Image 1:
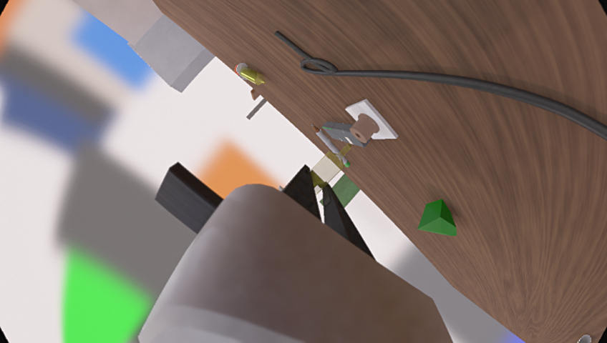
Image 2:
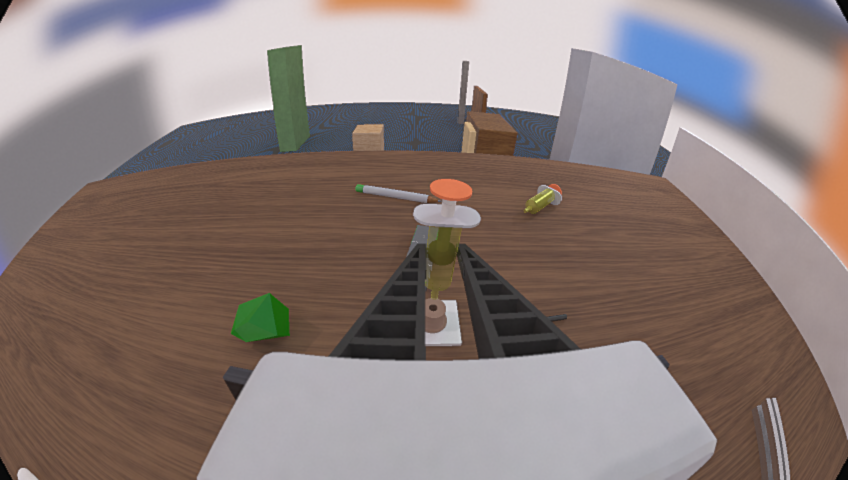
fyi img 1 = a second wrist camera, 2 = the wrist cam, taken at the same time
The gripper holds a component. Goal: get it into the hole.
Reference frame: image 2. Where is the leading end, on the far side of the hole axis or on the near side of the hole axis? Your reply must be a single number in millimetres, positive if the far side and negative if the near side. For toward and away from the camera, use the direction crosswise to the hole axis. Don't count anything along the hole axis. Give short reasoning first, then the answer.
Image 2: leading end at [434, 297], hole at [433, 307]
Image 1: leading end at [349, 145], hole at [358, 135]
Let g be the gap along the axis, d the offset away from image 2's camera, and s the offset to the right in image 2
s ≈ 0.0 mm
In image 2 it looks 6.5 mm out along the axis: 0.62 g + 0.78 d = 6.5
In image 1 it looks 10.2 mm out along the axis: 0.95 g + 0.28 d - 0.13 s = 10.2
Solving: g = 10.8 mm, d = -0.3 mm
Final answer: -0.3
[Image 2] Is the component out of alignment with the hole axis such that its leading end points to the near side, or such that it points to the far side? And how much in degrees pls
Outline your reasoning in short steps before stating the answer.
If it were straight, the component would be seen about 41° from end-on
It's seen about 42° from end-on
Its back end leans 42 - 41 = 1° to the far side, so its leading end points to the near side
Final answer: 1 degree to the near side
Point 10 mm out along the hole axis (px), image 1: [350, 144]
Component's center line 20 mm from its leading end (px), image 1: [332, 163]
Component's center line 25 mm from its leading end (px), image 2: [438, 269]
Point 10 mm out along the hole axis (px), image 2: [434, 298]
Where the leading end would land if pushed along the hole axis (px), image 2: [433, 308]
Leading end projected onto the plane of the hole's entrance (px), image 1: [358, 135]
